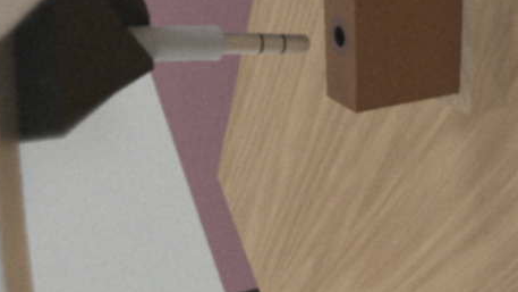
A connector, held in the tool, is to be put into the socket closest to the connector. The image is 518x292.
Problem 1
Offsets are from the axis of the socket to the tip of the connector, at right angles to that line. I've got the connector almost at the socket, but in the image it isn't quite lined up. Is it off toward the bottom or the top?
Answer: bottom
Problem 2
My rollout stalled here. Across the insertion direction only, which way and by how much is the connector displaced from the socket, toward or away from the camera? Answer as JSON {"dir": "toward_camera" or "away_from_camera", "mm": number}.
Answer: {"dir": "away_from_camera", "mm": 4}
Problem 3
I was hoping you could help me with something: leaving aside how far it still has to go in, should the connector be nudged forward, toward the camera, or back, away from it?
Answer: forward
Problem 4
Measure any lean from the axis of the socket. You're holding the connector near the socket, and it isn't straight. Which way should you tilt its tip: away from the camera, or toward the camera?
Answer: toward
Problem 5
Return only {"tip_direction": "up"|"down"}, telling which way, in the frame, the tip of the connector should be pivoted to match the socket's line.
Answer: {"tip_direction": "up"}
